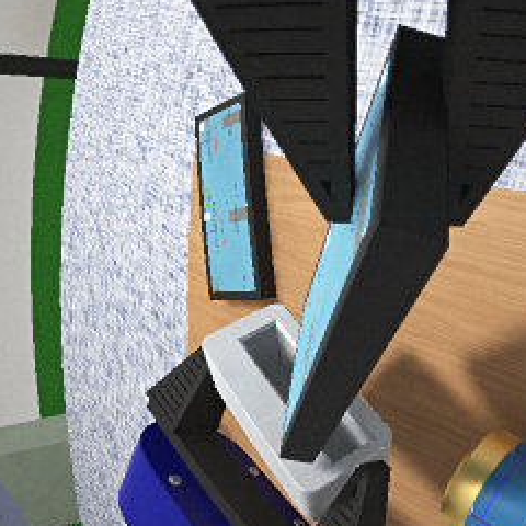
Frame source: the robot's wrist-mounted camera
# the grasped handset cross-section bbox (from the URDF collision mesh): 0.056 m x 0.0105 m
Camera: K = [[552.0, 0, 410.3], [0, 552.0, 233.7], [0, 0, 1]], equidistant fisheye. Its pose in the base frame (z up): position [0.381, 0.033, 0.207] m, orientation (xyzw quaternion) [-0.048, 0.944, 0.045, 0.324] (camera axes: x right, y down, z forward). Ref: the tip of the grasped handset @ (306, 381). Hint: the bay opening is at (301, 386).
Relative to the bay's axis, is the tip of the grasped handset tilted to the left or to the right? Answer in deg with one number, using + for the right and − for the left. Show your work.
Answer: Tip at (306, 381)
50 mm back along its center line: (337, 305)
If it were straight, that would be at (295, 275)
The difference has a component of 37.4 px to the right
At about 3.84 px/mm, that's 37.4 / 3.84 = 9.7 mm
Its tail end leans asin(9.7 / 50) = 11° that way, so its tip points to the left
Answer: -11
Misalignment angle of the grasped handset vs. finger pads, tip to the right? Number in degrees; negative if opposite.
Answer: -16
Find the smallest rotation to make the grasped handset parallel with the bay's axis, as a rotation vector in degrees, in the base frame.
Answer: [-1, 8, 14]
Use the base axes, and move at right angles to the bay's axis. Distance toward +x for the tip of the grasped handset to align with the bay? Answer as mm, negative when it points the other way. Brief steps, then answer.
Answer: Move to the right ≈ -2.1 mm, along [-0.62, -0.12, -0.78]
Move further from the camera ≈ 4.5 mm, along [0.69, -0.55, -0.46]
x: -2.1 × -0.62 + 4.5 × 0.69 = 4.4 mm
Answer: 4.4
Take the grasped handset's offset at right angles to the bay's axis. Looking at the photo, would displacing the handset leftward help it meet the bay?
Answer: Yes
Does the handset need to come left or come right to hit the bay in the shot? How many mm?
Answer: Left, 2.1 mm
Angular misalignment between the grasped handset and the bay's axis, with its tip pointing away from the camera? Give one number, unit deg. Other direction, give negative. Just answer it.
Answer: 12
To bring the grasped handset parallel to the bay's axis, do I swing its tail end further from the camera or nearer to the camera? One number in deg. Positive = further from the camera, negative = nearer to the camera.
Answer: 12
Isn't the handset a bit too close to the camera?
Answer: Yes
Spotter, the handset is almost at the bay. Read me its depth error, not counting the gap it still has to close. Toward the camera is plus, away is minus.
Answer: +4.5 mm
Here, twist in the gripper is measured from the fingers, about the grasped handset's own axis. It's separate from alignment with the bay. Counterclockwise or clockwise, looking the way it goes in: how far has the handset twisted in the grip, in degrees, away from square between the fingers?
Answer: clockwise, 2 degrees
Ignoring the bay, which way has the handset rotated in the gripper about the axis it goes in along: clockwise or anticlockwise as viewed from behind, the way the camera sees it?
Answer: clockwise
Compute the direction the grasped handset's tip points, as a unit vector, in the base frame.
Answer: [0.62, 0.70, -0.35]
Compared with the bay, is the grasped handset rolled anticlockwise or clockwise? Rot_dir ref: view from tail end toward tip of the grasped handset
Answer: Clockwise
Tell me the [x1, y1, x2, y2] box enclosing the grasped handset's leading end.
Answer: [280, 308, 330, 462]
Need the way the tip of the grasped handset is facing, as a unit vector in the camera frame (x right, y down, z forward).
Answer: [-0.31, 0.61, 0.73]
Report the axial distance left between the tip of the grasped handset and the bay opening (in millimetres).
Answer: 9.6 mm
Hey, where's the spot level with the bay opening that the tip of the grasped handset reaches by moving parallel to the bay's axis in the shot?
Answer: (308, 396)
